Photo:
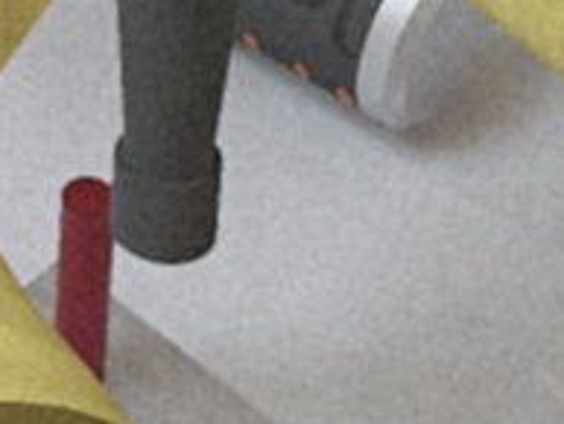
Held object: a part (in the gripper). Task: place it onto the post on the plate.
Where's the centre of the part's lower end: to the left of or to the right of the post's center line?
Right

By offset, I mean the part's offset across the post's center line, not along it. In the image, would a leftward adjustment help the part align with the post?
Yes

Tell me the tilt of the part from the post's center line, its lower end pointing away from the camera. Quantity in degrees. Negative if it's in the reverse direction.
-9

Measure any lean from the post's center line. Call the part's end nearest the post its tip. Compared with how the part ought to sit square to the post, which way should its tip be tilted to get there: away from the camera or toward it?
Away from the camera

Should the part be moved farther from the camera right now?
Yes

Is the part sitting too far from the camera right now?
No
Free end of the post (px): (89, 197)
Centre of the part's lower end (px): (163, 231)
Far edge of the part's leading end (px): (165, 197)
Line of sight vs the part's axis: 52 degrees
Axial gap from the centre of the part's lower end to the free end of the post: 1 mm
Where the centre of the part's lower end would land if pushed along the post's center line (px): (162, 239)
